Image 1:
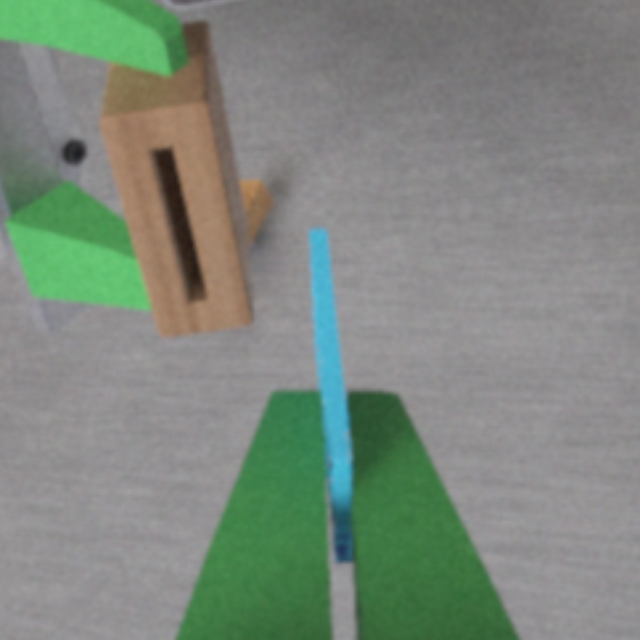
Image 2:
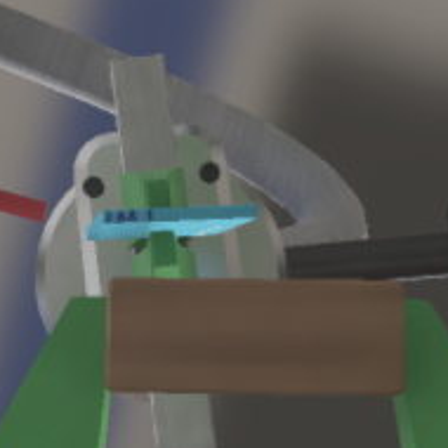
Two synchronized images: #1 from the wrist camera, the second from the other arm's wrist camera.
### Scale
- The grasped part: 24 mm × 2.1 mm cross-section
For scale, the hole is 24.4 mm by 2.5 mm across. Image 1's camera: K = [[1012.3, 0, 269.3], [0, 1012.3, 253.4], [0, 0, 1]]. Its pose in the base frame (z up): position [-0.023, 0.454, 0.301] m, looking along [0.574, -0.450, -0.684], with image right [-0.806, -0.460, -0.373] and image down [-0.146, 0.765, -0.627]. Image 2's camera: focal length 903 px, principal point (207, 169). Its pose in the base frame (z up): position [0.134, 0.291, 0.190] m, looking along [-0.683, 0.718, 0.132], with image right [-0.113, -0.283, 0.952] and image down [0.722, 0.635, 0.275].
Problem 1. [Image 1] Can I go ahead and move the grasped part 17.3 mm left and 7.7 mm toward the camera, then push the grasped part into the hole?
No. Swing the grasped part's tail end 12 deg toward the camera, pivoting on its leading end. Roll it 4 deg counterclockwise, as seen from its tail end. Then make that move, and slide it straight in.
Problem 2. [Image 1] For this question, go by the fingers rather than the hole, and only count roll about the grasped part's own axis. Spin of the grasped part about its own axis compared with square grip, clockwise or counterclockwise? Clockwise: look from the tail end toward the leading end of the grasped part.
Counterclockwise
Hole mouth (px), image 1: (182, 231)
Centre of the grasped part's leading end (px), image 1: (320, 290)
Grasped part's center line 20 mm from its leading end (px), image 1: (333, 422)
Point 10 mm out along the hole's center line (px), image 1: (181, 279)
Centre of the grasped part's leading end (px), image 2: (181, 213)
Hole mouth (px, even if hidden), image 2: (245, 325)
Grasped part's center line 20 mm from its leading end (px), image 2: (161, 226)
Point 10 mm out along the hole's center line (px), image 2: (242, 322)
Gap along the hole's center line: 4.3 mm
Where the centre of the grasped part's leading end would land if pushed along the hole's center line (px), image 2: (181, 211)
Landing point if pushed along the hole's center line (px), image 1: (317, 270)
